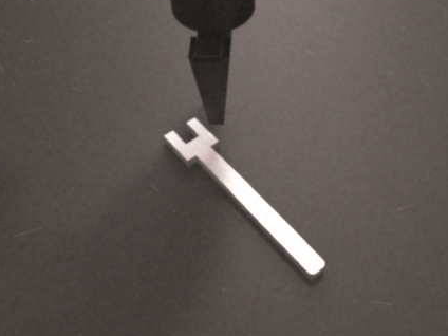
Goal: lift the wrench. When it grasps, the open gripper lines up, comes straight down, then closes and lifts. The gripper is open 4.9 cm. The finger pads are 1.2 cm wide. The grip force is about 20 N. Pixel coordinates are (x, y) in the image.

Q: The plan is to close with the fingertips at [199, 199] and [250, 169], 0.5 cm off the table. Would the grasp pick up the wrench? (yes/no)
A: yes
